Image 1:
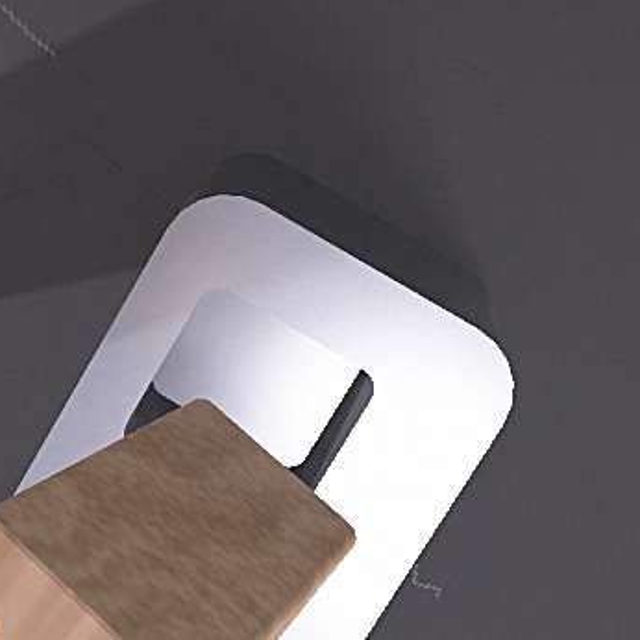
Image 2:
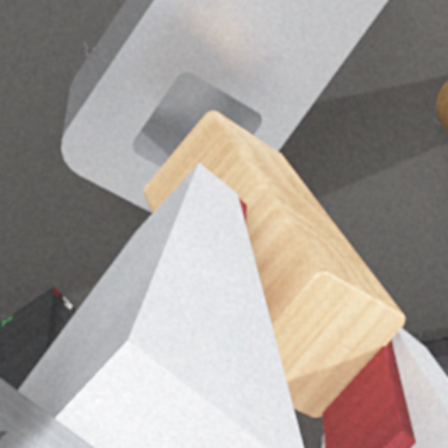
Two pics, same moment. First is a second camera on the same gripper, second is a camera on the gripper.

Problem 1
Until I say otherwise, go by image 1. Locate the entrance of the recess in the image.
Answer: [247, 411]
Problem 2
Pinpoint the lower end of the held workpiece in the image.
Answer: [219, 538]
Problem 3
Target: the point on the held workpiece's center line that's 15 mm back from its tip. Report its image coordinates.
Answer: [151, 593]
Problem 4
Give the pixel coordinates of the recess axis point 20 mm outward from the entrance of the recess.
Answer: [226, 485]
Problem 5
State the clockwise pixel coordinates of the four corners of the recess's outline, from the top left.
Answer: [210, 280], [383, 381], [283, 541], [116, 440]
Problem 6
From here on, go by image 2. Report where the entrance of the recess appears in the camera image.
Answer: [197, 133]
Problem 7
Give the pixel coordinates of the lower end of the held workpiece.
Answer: [214, 173]
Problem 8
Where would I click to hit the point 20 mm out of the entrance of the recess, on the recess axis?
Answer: [209, 184]
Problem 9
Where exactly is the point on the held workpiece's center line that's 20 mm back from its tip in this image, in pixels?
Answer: [262, 252]
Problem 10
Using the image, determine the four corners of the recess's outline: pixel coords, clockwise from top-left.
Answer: [183, 68], [266, 117], [211, 194], [127, 149]
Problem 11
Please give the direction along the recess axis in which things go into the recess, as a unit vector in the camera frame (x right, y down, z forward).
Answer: [-0.18, -0.31, 0.93]
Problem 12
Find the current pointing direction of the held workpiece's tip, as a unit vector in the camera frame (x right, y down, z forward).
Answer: [-0.39, -0.40, 0.83]
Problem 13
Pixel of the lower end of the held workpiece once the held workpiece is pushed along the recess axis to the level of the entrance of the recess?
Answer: [200, 115]
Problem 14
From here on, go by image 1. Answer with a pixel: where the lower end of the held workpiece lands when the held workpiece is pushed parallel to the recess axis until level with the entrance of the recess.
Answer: [244, 446]
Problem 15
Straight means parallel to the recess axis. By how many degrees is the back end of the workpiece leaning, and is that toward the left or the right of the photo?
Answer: 14°, toward the left.
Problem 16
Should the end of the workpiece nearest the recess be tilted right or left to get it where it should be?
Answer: left
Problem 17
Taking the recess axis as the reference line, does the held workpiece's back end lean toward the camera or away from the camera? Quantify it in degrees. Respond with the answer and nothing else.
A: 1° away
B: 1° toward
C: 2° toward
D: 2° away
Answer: C
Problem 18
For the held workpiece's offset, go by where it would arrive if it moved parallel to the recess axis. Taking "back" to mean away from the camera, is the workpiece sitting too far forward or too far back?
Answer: too far back
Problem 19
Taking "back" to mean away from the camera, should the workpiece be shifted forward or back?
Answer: forward
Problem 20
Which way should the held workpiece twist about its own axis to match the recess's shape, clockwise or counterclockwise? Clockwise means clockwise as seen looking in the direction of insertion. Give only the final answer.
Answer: counterclockwise
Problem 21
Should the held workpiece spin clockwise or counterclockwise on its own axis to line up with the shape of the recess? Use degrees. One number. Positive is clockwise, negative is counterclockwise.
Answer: -6
